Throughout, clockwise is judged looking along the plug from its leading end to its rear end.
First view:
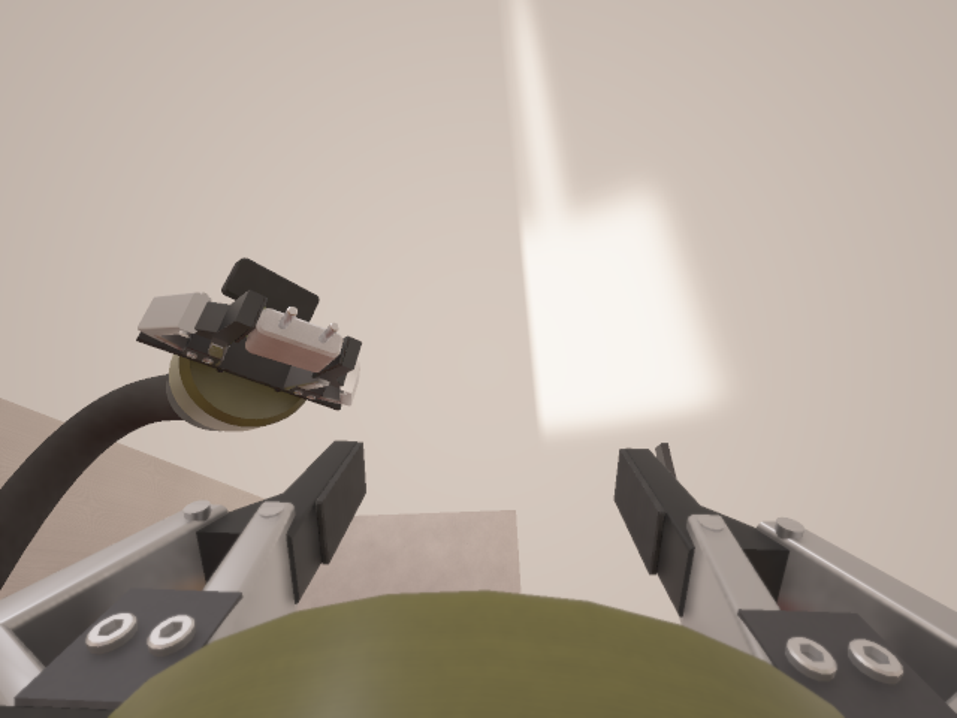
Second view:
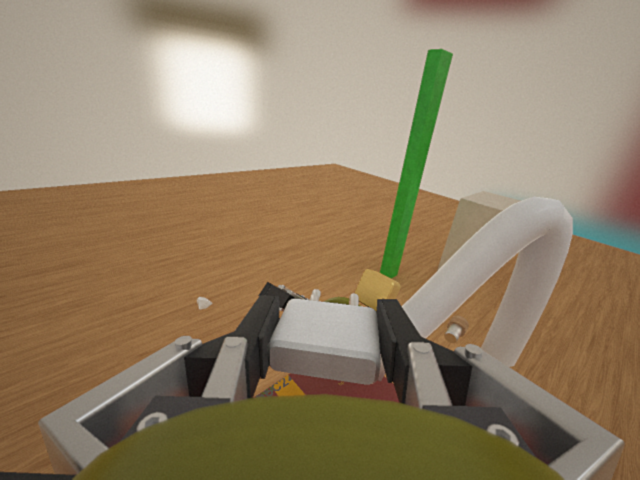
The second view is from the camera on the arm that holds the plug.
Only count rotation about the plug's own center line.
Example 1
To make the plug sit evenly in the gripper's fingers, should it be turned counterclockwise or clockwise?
clockwise
